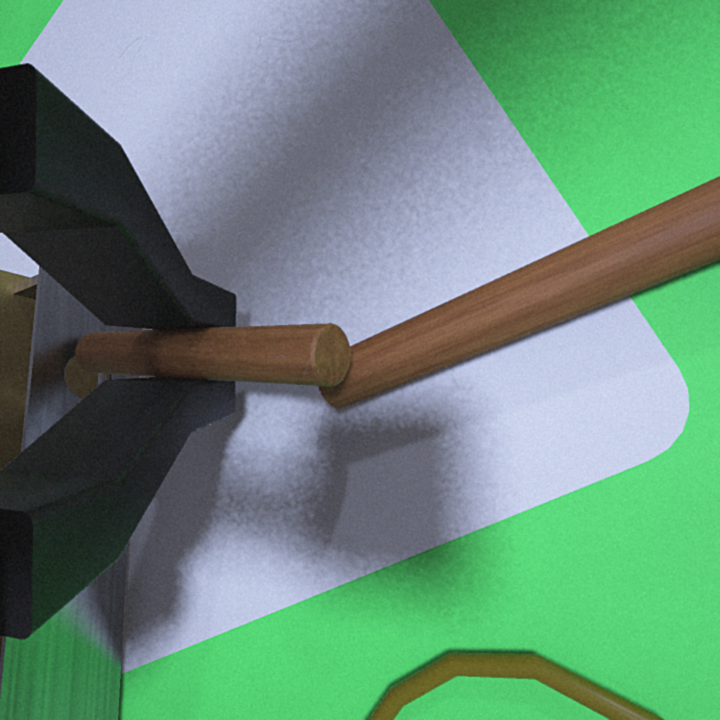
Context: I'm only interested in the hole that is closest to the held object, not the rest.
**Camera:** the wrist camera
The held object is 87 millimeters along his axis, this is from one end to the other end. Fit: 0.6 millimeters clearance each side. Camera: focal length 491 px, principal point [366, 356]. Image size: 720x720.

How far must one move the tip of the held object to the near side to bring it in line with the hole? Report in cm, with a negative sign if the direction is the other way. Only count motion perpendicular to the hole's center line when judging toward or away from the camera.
0.2

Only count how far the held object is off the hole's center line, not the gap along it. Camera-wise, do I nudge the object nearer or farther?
nearer

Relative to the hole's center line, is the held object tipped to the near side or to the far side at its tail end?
near side

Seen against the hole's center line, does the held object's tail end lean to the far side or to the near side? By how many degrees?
near side, 6°

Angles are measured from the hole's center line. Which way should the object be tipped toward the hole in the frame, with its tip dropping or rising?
dropping

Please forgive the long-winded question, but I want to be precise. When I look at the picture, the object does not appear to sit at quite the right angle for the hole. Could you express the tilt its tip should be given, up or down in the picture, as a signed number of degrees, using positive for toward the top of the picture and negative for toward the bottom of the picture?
-7°

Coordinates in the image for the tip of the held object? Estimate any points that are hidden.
[96, 352]

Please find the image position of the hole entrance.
[88, 375]

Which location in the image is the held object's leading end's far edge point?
[114, 349]

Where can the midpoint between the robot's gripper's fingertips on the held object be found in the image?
[194, 353]

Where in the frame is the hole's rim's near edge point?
[66, 381]

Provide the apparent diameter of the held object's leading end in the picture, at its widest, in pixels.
38 px

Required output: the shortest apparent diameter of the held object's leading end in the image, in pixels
37 px

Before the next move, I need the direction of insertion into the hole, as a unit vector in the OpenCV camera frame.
[-0.85, 0.14, 0.50]

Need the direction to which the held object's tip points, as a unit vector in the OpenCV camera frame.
[-0.82, -0.01, 0.57]

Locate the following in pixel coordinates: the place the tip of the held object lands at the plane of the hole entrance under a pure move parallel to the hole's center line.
[88, 354]

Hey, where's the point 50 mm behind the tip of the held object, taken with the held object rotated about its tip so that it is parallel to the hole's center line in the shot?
[218, 323]

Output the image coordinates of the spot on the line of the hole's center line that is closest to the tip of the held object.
[96, 374]
